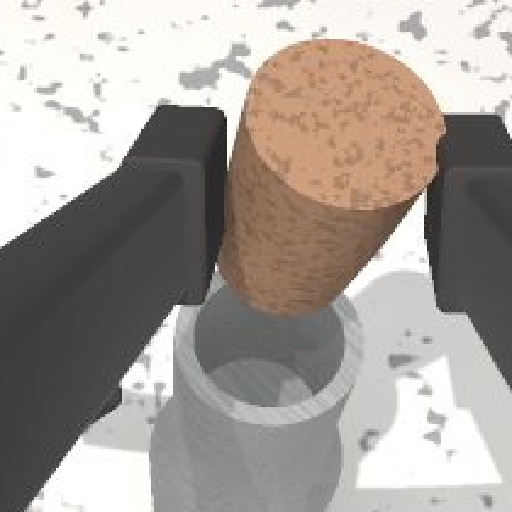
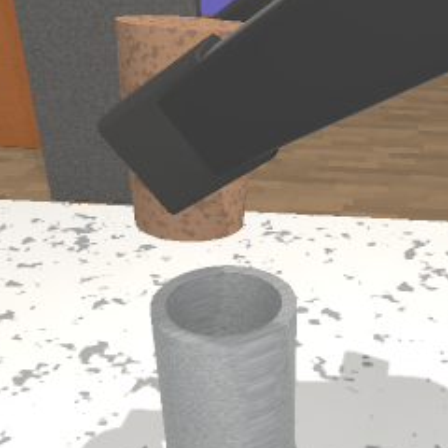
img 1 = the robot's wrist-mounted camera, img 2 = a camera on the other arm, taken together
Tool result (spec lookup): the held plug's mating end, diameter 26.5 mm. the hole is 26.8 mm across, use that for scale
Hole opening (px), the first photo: (269, 338)
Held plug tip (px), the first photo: (283, 253)
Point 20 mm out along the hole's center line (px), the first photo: (279, 289)
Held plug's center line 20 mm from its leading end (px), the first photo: (312, 194)
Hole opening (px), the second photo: (224, 302)
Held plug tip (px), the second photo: (189, 221)
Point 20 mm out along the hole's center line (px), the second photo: (220, 224)
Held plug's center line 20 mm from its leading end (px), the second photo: (190, 130)
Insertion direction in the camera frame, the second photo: [-0.02, 0.85, 0.52]
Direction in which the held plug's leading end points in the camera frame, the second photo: [-0.07, 0.90, 0.42]
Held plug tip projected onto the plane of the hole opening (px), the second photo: (195, 297)
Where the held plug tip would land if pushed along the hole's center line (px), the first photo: (273, 304)

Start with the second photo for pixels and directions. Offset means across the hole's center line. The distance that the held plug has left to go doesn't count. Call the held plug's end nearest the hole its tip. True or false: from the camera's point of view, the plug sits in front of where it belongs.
False

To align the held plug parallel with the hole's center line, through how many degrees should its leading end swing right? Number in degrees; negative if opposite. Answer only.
4.0

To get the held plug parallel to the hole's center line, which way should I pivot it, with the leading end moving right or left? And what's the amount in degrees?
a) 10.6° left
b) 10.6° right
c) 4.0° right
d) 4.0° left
c

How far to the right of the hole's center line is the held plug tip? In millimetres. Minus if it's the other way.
-6.5

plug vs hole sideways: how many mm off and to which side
6.5 mm, left

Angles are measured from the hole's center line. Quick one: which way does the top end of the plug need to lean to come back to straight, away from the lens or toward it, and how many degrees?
Toward the lens, 5.9°
